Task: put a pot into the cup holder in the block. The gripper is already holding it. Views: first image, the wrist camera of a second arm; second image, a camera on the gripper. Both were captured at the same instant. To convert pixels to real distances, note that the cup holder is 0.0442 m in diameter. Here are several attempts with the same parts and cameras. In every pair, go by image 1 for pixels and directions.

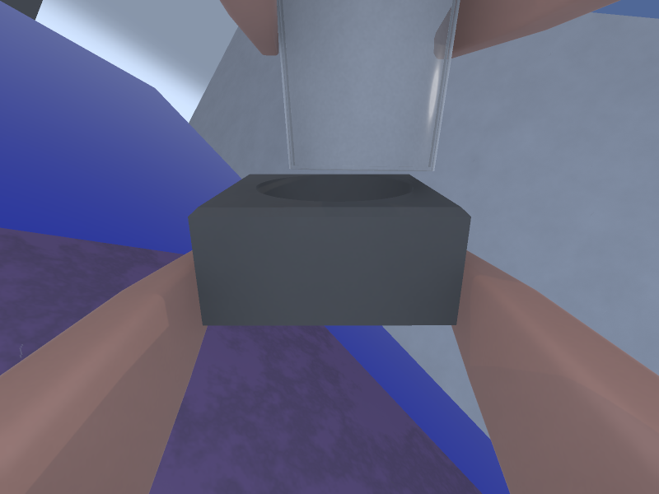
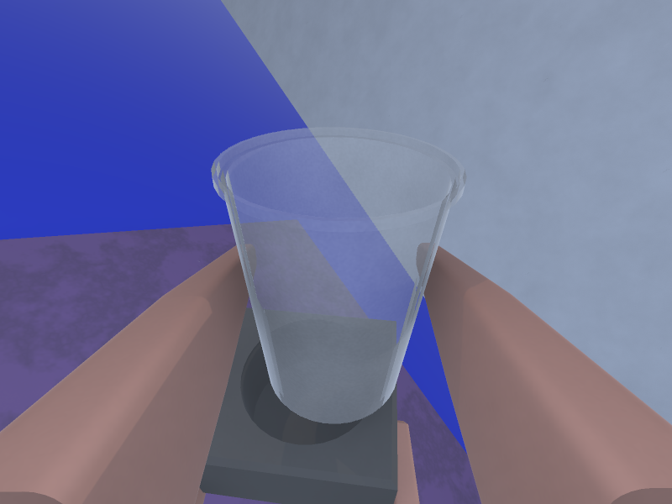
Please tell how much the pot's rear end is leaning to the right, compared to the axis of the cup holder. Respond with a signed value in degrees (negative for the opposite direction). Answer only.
1

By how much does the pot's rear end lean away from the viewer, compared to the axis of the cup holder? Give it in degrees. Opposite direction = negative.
6

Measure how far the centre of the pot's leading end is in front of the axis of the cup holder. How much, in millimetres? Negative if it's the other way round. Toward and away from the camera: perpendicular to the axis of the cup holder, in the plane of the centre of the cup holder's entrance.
-2

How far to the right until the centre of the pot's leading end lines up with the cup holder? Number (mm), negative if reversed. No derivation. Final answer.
-7
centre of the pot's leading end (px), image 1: (360,169)
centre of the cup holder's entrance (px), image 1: (334,185)
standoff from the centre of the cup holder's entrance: 4 mm

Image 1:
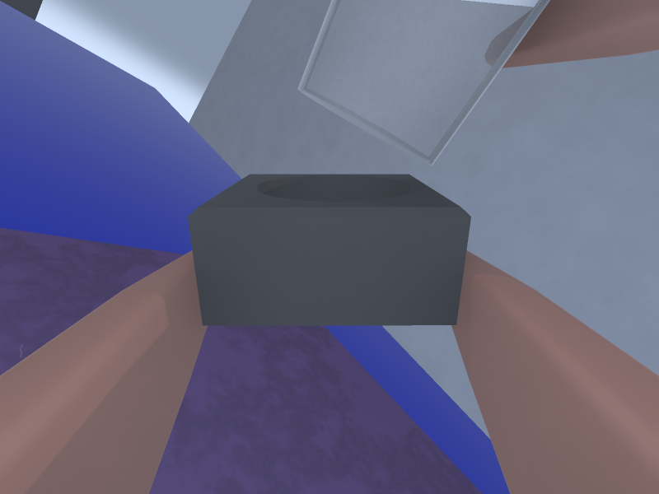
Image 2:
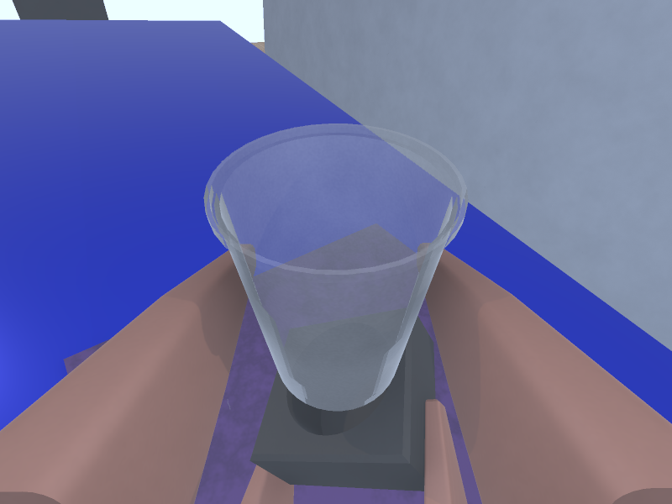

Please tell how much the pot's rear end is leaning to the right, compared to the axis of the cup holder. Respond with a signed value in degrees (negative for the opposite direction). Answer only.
28

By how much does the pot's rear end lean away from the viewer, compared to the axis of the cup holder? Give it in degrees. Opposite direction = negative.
2

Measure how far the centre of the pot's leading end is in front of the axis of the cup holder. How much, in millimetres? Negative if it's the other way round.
0

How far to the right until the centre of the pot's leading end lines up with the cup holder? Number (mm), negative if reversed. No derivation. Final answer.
-8
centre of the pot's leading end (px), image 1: (365,128)
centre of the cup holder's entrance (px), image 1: (334,185)
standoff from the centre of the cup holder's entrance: 15 mm

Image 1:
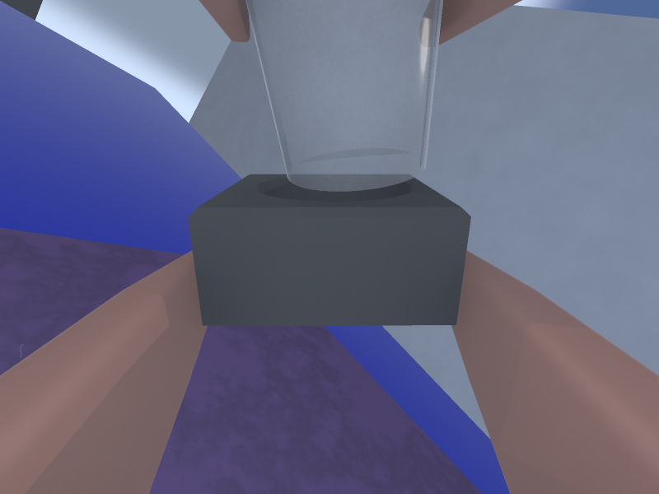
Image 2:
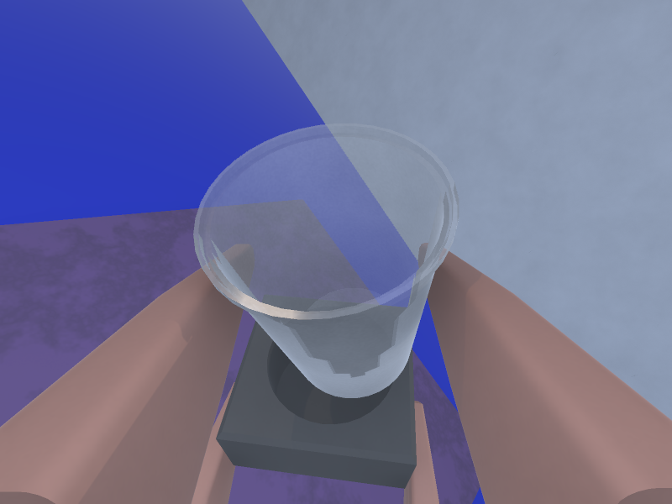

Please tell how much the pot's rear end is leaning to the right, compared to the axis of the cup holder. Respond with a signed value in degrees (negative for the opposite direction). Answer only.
-5

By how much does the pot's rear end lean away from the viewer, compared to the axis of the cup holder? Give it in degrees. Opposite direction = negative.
-9

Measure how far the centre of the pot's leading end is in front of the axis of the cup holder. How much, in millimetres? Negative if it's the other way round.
-6

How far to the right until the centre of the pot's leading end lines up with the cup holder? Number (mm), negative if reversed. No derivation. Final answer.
-6
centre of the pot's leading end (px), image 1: (355,167)
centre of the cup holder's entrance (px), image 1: (334,185)
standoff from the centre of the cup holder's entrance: 4 mm

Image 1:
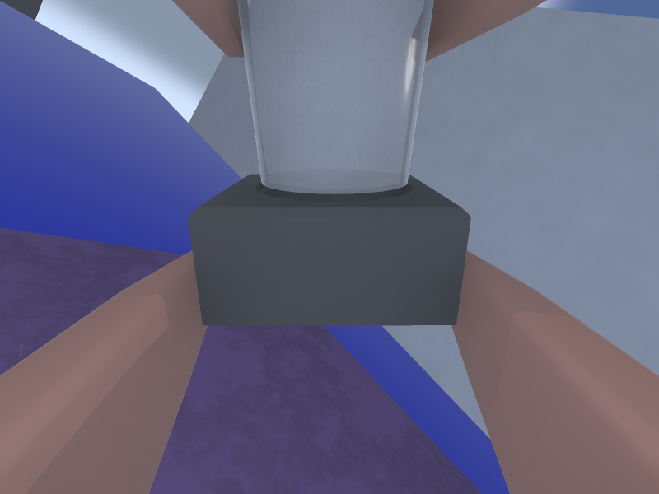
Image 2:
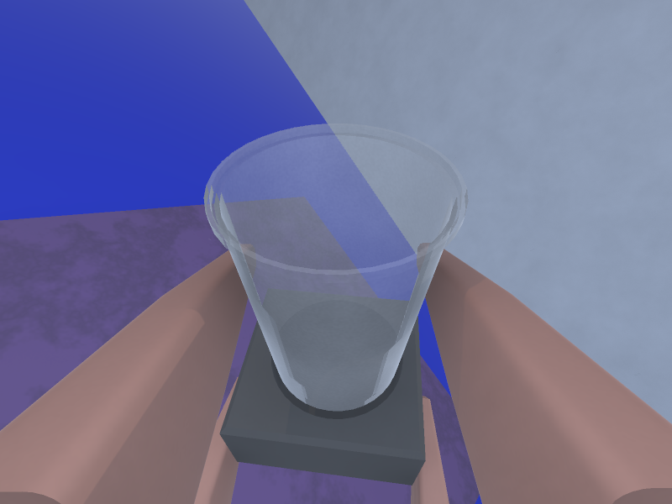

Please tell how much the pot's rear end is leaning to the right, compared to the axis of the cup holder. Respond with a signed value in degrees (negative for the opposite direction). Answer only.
0

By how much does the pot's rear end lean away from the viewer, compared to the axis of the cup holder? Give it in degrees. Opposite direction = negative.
0

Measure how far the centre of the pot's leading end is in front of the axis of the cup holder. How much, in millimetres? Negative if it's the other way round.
0

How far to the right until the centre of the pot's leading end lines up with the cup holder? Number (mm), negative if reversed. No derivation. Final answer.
0
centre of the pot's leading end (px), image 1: (334,180)
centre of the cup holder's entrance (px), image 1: (334,185)
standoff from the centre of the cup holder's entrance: 1 mm

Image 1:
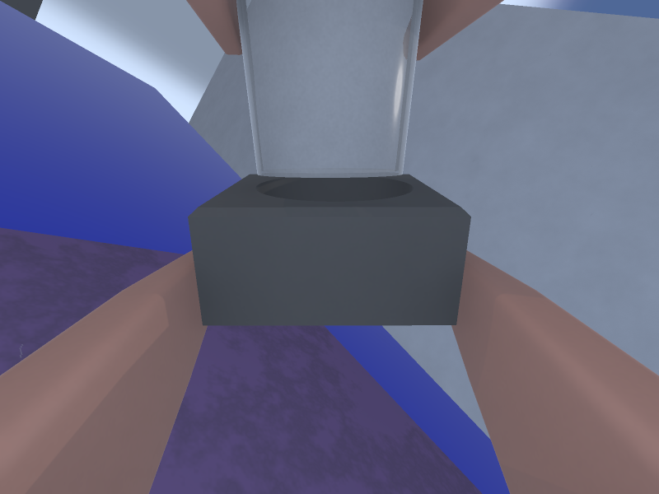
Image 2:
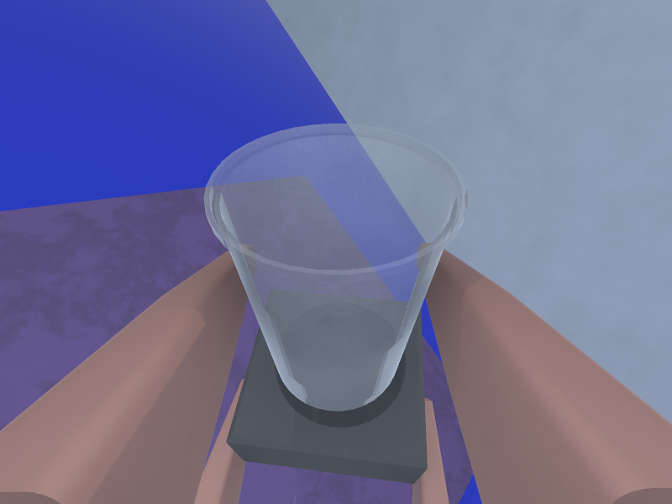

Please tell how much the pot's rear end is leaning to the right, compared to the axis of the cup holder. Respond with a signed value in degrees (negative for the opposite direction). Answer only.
0

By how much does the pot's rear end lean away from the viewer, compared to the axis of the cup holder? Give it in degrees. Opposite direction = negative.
5

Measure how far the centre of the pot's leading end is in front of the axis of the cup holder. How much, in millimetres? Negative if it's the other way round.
-1

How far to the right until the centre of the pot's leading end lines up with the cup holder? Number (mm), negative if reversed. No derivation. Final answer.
1
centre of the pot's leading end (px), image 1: (330,173)
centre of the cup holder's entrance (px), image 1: (334,185)
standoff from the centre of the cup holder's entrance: 3 mm

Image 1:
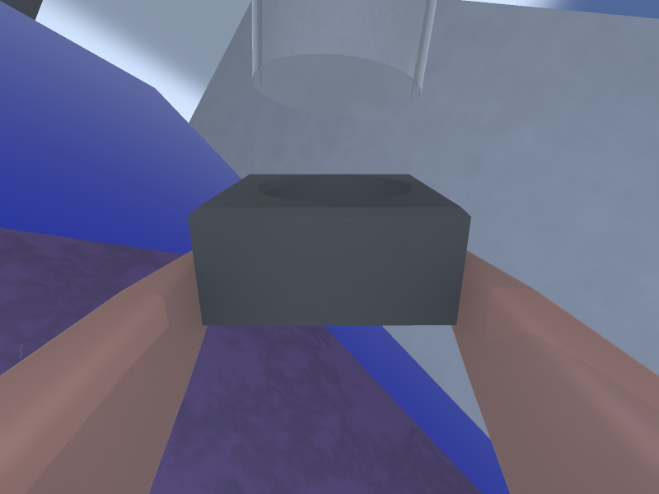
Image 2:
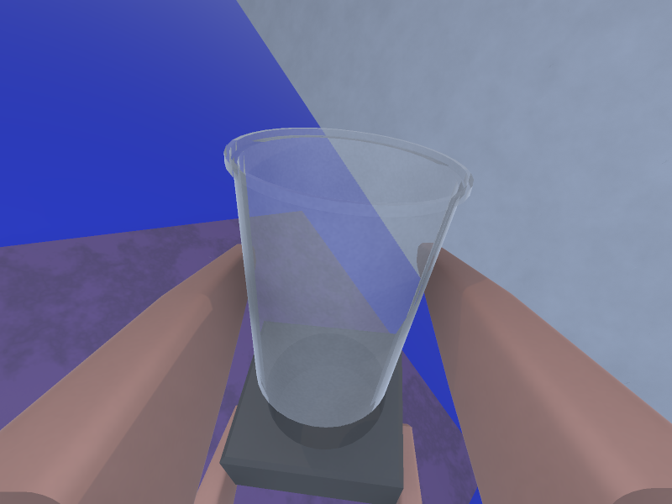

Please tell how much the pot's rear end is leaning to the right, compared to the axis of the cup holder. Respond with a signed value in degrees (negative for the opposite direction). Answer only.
5

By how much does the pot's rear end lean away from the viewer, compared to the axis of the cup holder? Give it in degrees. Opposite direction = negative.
14

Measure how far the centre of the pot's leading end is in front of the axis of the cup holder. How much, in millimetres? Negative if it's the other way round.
6

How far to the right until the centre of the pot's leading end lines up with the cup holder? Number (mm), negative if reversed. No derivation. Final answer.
0
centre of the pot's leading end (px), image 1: (336,92)
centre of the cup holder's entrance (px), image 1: (334,185)
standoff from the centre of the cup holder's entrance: 24 mm
